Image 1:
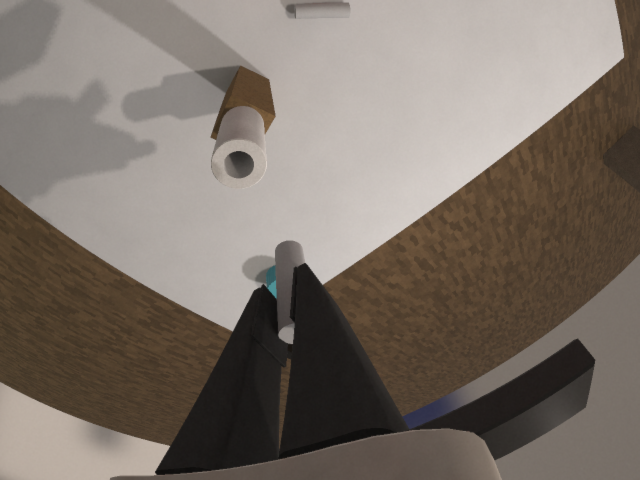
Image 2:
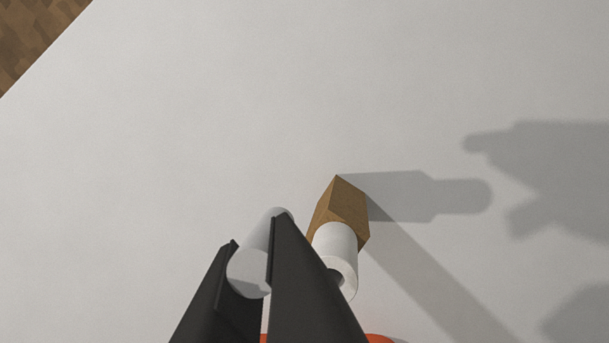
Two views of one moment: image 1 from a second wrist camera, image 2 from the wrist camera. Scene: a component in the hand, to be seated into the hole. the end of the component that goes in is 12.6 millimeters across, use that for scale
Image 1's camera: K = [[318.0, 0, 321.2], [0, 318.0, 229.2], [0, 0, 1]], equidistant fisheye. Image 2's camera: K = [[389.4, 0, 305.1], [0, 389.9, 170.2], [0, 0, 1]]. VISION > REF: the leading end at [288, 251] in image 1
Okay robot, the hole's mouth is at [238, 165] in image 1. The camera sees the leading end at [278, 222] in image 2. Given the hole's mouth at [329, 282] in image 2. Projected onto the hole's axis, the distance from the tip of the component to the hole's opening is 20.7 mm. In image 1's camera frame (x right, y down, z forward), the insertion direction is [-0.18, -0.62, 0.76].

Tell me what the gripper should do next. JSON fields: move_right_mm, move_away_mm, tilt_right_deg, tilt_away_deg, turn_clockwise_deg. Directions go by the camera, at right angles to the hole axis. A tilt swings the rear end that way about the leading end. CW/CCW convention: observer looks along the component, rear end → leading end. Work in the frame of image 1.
{"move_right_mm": -18.7, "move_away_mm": -31.1, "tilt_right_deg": 2, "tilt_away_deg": 0, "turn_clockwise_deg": 0}

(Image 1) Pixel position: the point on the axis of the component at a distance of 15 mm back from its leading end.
[291, 277]

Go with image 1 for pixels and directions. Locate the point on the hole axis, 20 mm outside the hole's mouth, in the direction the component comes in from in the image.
[236, 190]

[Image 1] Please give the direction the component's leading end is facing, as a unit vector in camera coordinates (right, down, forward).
[-0.15, -0.62, 0.77]

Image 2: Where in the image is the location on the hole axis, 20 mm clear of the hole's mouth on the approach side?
[326, 307]

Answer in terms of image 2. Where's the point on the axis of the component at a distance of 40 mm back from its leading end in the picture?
[253, 271]

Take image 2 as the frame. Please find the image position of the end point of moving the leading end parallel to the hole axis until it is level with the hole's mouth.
[287, 207]

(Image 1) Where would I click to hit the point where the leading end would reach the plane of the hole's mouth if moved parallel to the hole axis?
[284, 221]

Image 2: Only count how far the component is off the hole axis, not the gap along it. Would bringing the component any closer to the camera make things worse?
Yes

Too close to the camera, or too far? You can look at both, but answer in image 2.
Too close.
